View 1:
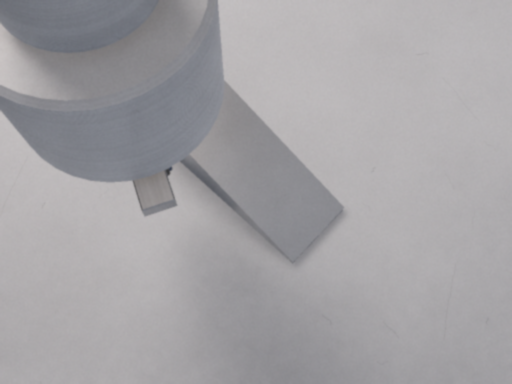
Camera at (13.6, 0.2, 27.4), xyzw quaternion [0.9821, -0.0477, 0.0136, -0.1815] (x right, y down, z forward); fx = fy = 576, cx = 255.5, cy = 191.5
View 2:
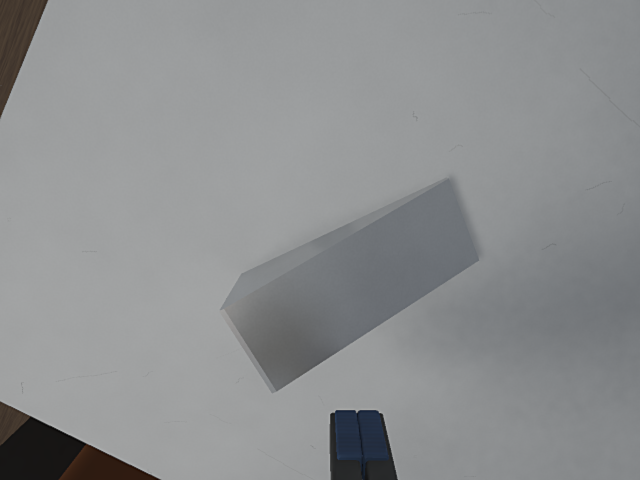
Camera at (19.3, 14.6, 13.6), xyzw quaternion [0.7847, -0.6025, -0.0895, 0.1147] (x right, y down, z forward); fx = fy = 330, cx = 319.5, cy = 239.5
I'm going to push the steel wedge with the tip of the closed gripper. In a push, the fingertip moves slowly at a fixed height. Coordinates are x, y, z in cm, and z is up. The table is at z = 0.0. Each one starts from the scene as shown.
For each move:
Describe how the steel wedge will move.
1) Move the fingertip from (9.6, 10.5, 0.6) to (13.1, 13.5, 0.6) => It slides, and turns clockwise by about 25° (seen from above).
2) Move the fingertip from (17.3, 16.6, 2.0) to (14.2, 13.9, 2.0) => It slides, and turns counterclockwise by about 10° (seen from above).
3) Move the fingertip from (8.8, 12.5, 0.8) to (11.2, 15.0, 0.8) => It slides, and turns clockwise by about 25° (seen from above).
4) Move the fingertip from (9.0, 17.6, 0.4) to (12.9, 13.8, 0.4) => It slides along with almost no turn.
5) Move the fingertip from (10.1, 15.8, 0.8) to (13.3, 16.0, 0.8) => It slides, and turns clockwise by about 20° (seen from above).
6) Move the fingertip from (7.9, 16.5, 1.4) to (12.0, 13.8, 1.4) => It slides along with almost no turn.
